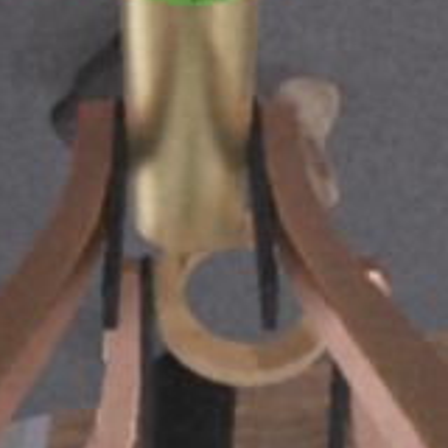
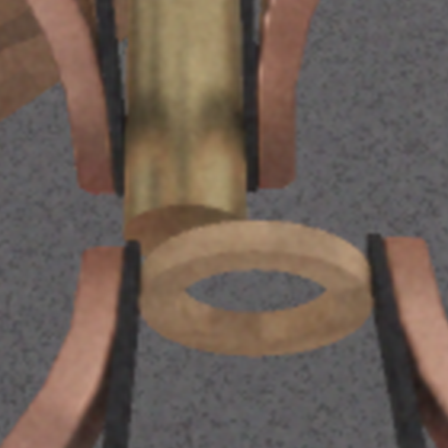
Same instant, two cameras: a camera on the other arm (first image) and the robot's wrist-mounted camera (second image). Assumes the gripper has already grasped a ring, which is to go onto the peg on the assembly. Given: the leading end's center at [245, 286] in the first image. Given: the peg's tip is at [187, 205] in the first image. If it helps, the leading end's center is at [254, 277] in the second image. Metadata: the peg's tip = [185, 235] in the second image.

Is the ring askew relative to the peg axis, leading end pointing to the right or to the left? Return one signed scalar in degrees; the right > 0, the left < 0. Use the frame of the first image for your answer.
1
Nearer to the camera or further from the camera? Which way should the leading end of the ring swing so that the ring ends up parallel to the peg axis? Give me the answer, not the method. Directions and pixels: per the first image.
Nearer
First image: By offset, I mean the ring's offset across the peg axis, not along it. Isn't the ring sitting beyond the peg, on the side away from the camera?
No
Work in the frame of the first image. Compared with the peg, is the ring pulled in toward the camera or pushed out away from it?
Pulled in
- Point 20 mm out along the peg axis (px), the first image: [186, 274]
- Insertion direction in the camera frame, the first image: [0.00, -0.65, -0.76]
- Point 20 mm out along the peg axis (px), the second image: [186, 376]
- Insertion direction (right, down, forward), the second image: [-0.01, -0.86, 0.51]
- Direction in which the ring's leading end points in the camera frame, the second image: [0.01, -0.84, 0.54]
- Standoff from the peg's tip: 10.3 mm
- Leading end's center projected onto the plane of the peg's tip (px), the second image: [252, 204]
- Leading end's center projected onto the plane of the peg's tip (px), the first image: [249, 250]
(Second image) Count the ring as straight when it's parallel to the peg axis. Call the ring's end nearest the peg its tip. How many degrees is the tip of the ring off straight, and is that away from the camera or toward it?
2°, away from the camera
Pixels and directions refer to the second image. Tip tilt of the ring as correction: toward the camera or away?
As correction, the tip should be tilted 2° toward the camera.
